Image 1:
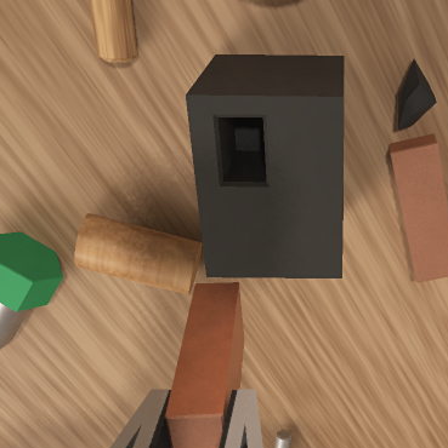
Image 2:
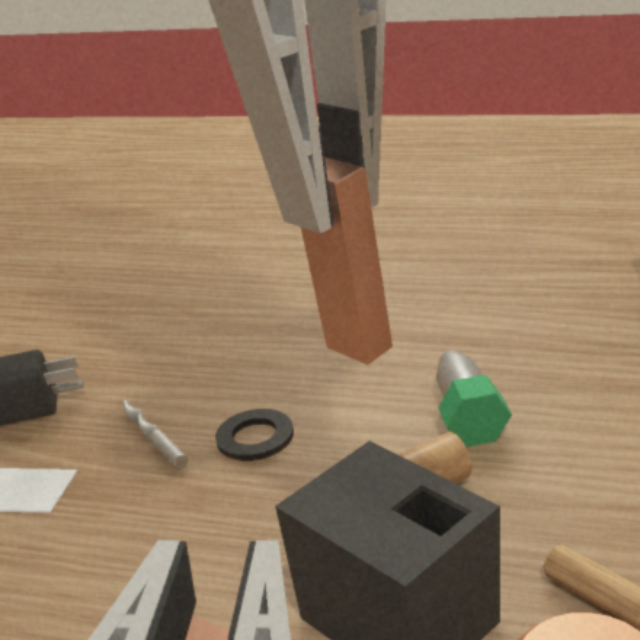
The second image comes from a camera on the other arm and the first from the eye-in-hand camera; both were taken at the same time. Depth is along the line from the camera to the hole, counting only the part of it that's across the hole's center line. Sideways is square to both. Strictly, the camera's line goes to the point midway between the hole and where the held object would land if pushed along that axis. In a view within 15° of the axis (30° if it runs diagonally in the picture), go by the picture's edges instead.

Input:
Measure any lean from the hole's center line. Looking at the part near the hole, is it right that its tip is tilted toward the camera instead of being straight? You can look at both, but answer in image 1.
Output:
No

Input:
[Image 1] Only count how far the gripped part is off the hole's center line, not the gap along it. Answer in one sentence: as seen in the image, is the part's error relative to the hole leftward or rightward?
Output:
Its error is rightward.

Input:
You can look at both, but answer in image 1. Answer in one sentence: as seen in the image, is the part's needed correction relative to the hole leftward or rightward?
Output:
Its needed correction is leftward.

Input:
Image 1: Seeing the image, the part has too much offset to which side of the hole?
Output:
The right

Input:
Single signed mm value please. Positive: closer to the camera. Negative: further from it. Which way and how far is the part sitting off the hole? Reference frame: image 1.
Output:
-27.3

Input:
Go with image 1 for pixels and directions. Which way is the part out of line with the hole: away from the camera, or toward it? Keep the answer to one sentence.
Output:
It is out of line away from the camera.

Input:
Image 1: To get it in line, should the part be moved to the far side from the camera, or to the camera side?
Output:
To the camera side, 27.3 mm.

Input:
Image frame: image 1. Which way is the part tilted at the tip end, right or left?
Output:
Left

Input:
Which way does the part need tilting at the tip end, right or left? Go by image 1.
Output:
Right
